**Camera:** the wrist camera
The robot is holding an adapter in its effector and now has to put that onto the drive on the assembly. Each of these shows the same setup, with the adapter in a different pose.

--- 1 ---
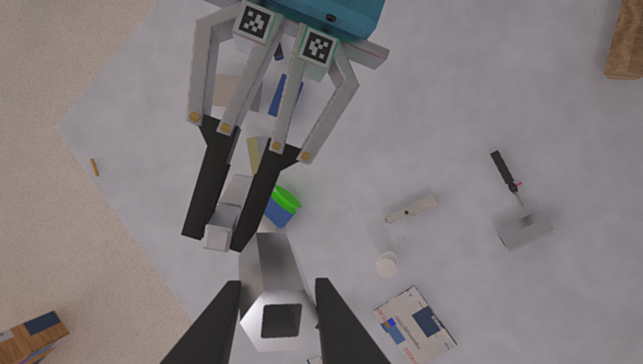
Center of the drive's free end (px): (216, 240)

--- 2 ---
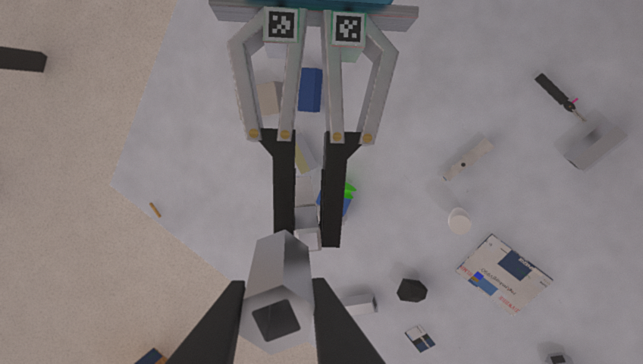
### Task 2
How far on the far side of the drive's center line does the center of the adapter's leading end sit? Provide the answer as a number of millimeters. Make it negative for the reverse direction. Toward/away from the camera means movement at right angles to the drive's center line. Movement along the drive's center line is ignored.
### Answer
2
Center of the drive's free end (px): (308, 241)
